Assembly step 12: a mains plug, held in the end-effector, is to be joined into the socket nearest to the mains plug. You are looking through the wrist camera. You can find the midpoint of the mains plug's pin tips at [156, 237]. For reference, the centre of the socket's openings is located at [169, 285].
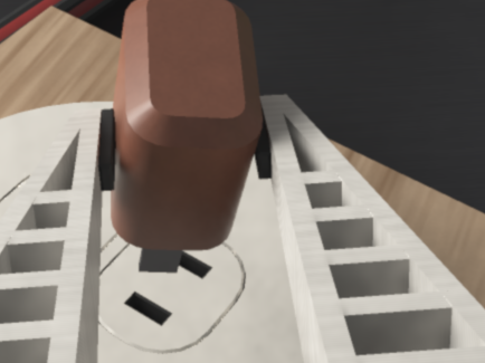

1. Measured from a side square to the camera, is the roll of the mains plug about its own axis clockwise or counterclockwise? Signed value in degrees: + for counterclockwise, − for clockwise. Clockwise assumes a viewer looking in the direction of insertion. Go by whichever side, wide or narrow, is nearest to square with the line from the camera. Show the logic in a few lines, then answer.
Across its tip, its midline runs from [137, 236] to [174, 237]
Square to the camera, that would run from [137, 233] to [174, 241]
So it's rolled about 12° counterclockwise
So: 12
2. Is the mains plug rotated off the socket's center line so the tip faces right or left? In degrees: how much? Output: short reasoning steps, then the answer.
Tip at [156, 237]
30 mm back along its center line: [179, 124]
If it were straight, that would be at [162, 105]
The difference has a component of 18.3 px right
At about 6.73 px/mm, that's 18.3 / 6.73 = 2.7 mm
Its tail end leans asin(2.7 / 30) = 5° that way, so its tip points left
So: 5 degrees left
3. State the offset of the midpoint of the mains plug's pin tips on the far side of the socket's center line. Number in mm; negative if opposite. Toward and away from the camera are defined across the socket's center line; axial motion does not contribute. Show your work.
Tip at [156, 237], socket at [169, 285]
Gap along the axis ≈ 14.4 mm
Pushed straight in, it lands at [153, 291]
Its miss has a component of 6.6 px towards the camera
Scale that way ≈ 4.49 px/mm
Offset = 6.6 / 4.49 = 1.5 mm
So: -1.5
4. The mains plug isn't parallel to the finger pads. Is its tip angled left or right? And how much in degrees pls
10 degrees left
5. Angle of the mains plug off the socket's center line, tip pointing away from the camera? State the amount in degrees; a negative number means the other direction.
7
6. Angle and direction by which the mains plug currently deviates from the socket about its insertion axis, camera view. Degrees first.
38° counterclockwise
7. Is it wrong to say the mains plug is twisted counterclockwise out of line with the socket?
No
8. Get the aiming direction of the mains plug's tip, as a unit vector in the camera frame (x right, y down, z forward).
[-0.13, 0.65, 0.75]
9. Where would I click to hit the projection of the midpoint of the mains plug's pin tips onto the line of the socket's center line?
[172, 231]
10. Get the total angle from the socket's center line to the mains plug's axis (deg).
9
